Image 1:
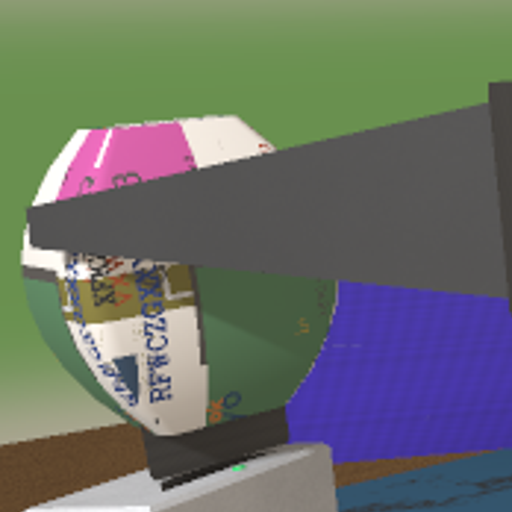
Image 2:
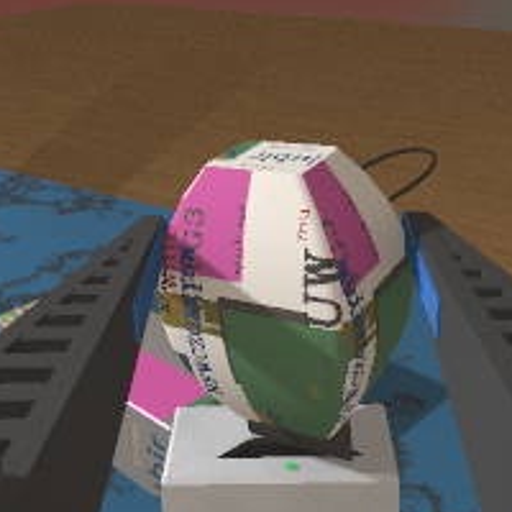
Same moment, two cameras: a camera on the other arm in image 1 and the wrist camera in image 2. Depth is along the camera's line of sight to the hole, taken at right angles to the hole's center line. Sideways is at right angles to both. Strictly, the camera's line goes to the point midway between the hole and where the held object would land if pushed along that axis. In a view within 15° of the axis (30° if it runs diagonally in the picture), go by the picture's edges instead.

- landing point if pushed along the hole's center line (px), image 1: (219, 465)
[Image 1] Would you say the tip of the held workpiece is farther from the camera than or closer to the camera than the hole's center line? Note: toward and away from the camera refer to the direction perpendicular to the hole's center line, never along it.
farther
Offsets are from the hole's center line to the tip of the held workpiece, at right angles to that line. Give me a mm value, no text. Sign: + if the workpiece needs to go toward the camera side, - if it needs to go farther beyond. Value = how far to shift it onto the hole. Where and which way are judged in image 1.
2
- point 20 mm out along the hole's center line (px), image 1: (196, 357)
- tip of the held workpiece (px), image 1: (219, 460)
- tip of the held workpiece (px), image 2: (303, 442)
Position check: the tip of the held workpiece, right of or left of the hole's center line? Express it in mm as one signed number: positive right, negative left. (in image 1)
2
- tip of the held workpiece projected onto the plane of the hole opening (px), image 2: (303, 446)
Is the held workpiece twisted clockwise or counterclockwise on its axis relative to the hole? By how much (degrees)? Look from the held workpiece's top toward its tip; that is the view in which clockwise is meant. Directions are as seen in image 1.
clockwise, 30°
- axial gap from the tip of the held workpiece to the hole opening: 1 mm
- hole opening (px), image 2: (290, 447)
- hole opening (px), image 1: (209, 469)
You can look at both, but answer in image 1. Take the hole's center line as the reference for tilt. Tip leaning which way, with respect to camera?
Away from the camera.
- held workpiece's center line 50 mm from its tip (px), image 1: (169, 180)
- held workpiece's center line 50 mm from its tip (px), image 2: (277, 206)
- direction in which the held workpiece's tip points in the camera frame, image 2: [0.10, 0.97, 0.22]
